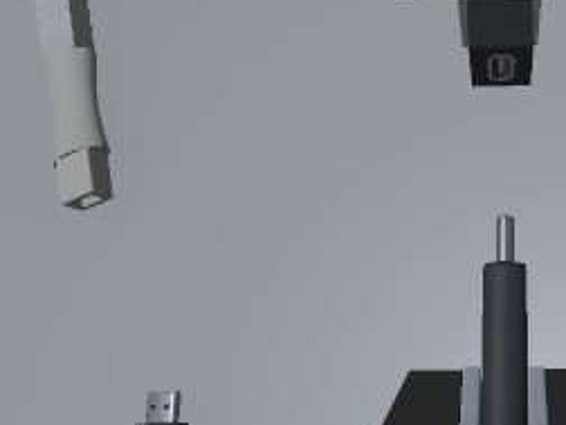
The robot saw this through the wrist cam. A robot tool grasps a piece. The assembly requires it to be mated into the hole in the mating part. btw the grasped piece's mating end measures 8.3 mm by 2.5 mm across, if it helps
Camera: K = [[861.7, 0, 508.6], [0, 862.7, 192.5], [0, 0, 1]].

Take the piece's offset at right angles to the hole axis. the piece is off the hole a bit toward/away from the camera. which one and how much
toward, 4 mm
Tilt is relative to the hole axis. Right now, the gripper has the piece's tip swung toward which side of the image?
Right
